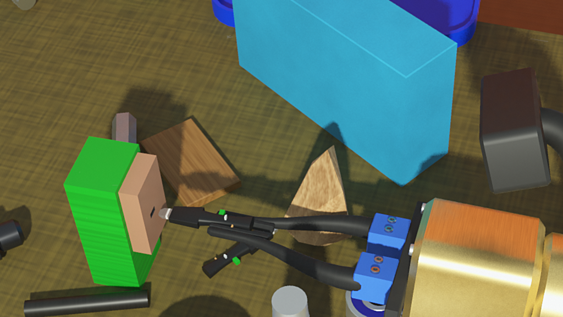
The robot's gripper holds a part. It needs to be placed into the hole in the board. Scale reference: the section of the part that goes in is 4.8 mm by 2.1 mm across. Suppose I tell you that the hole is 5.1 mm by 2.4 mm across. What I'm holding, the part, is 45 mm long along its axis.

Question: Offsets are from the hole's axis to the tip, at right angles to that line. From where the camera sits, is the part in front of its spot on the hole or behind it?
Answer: behind
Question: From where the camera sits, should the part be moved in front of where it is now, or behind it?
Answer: in front
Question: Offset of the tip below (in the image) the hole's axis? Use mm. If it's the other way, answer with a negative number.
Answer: 0
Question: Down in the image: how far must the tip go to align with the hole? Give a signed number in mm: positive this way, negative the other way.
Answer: 0
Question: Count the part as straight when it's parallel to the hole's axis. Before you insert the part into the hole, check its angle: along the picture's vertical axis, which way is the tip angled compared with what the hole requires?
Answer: Down
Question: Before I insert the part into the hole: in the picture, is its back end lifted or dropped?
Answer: Lifted
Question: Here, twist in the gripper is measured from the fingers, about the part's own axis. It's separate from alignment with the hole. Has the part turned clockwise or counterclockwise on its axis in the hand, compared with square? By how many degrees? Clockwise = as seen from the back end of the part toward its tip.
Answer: Unclear from this view: probably between 21 degrees clockwise and 25 degrees counterclockwise. A closer look or another angle would help.
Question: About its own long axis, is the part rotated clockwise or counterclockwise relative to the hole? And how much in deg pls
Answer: Hard to tell from this view: probably between 21 degrees clockwise and 25 degrees counterclockwise. I'd look again from closer, or from another side.
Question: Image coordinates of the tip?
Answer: (159, 212)
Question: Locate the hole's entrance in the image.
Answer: (152, 212)
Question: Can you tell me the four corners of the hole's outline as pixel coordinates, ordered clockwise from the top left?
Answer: (154, 206), (154, 209), (151, 217), (150, 214)
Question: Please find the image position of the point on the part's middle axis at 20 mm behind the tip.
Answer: (199, 217)
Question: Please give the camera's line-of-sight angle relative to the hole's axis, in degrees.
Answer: 71
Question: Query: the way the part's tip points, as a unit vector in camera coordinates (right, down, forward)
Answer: [-0.96, -0.11, 0.24]
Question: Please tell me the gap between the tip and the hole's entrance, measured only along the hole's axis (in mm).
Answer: 2
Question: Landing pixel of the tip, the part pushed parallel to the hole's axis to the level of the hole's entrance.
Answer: (155, 212)
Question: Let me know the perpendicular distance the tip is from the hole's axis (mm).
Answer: 5
